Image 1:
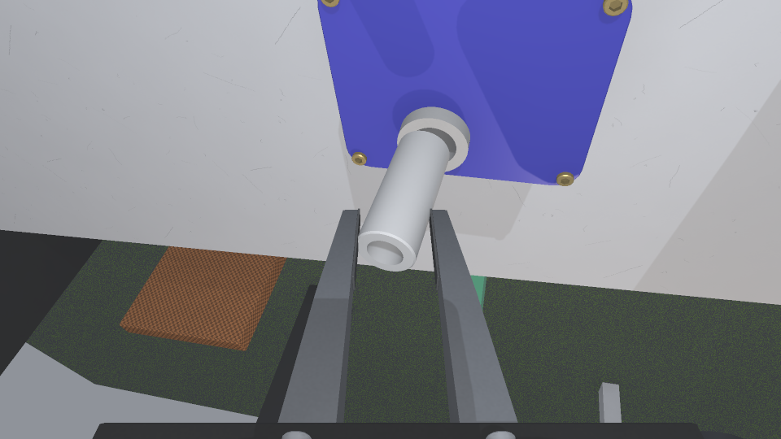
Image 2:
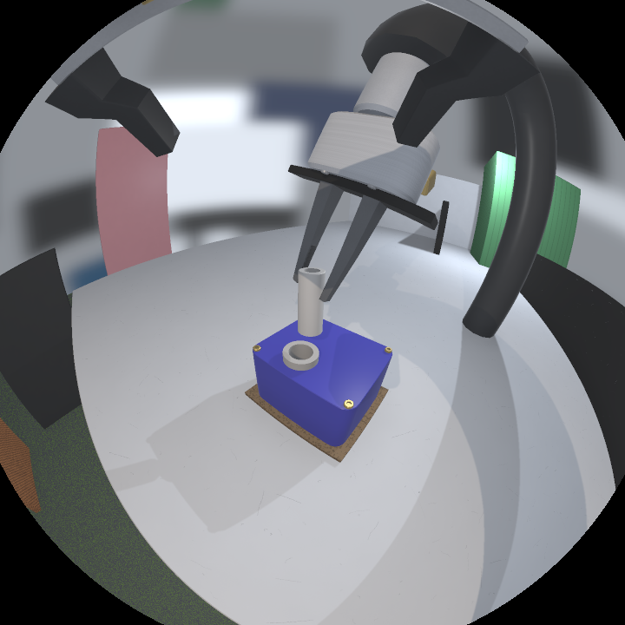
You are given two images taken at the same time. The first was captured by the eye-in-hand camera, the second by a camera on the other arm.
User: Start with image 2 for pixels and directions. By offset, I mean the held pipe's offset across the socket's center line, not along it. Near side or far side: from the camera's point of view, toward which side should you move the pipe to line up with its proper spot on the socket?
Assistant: Near side
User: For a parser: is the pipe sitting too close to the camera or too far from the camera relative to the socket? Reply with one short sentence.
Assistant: It is too far from the camera.
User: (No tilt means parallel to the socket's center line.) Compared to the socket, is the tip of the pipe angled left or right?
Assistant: Right.
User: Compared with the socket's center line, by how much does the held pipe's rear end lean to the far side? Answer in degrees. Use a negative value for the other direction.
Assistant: 4
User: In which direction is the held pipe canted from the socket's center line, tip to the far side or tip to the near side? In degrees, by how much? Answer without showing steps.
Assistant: Near side, 4°
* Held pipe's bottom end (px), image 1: [423, 151]
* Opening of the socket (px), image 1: [432, 146]
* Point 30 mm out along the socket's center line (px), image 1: [417, 204]
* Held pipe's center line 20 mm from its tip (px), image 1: [408, 191]
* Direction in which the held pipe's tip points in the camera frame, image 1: [0.29, -0.73, 0.62]
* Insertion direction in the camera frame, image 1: [0.22, -0.76, 0.61]
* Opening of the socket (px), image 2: [300, 351]
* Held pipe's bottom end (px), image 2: [310, 330]
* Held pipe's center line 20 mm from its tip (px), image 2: [310, 305]
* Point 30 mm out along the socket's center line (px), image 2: [302, 317]
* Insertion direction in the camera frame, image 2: [-0.07, 0.88, 0.48]
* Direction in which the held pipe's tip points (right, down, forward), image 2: [-0.04, 0.91, 0.42]
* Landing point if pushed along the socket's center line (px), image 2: [309, 345]
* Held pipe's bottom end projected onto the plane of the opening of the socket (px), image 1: [430, 125]
